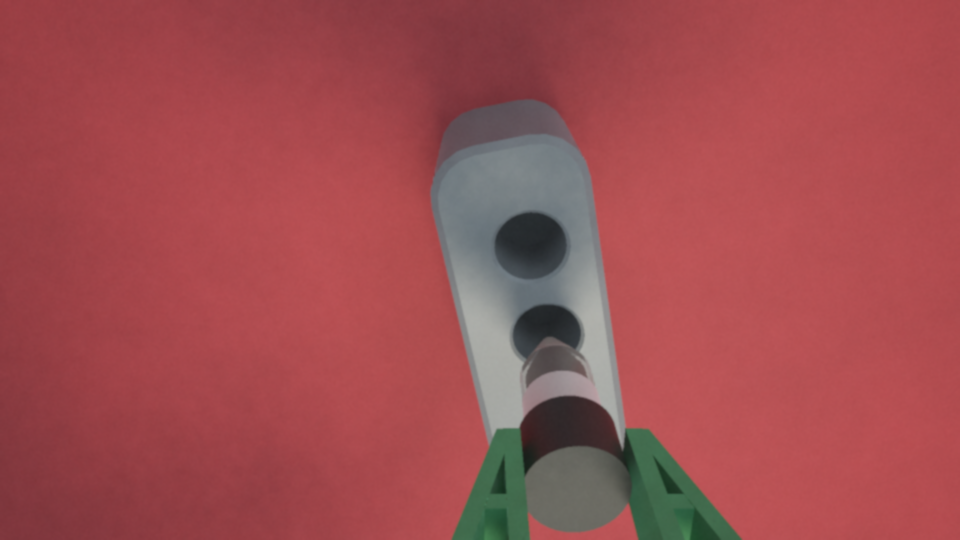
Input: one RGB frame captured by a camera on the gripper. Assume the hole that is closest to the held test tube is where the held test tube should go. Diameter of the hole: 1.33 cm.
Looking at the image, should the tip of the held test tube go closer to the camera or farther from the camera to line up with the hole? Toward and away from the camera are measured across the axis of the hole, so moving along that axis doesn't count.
Closer

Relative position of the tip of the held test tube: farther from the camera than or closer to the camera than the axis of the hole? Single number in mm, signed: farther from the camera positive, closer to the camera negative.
0.9

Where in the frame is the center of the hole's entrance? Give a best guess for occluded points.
(547, 336)

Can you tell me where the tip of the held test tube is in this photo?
(549, 344)

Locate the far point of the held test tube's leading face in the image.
(550, 351)

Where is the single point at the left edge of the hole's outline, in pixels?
(513, 342)

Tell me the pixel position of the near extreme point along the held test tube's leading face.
(548, 336)

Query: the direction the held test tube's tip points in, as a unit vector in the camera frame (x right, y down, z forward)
[0.00, -0.40, 0.91]

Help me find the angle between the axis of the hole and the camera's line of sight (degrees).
30 degrees

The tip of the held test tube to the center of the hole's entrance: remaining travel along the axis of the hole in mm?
1.5 mm

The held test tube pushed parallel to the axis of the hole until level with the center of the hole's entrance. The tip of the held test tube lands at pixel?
(548, 340)

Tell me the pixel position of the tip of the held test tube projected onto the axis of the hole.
(547, 340)

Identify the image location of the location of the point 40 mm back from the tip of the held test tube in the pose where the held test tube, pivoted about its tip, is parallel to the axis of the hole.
(576, 489)
